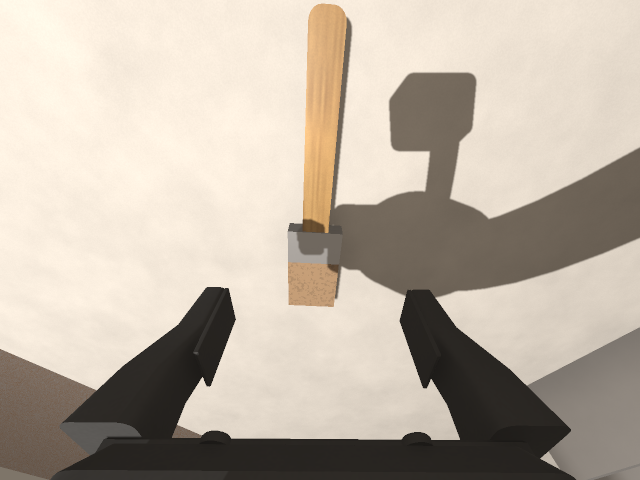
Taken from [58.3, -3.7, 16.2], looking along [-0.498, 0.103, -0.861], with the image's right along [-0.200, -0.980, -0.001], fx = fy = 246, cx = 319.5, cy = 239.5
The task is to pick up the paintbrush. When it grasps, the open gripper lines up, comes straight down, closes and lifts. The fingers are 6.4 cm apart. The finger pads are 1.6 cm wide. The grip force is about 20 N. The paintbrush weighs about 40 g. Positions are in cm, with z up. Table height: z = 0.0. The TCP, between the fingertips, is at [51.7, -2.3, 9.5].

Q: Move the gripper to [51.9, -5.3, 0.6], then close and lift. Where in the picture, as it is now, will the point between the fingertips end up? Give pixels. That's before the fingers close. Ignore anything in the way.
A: [361, 199]

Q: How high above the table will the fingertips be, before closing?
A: 0.6 cm

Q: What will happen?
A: A finger hits the paintbrush on the way in.

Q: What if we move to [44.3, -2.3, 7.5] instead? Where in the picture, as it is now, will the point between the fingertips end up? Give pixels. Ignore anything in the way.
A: [343, 368]

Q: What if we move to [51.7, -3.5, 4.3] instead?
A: [340, 232]

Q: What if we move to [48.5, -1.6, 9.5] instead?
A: [316, 358]

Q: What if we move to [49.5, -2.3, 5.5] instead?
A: [326, 281]

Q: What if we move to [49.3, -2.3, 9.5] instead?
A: [329, 346]

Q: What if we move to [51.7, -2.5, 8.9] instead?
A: [322, 293]

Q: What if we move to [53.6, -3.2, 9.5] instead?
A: [332, 258]

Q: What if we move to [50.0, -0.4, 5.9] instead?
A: [290, 283]
